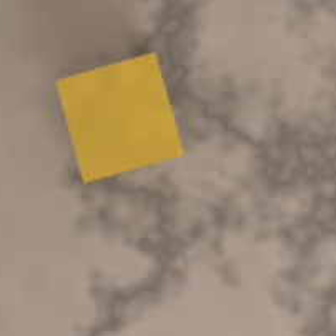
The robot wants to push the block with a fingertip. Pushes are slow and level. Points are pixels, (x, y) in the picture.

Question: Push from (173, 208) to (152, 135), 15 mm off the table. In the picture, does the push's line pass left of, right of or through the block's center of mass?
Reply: Right of it

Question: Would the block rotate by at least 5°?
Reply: Yes.
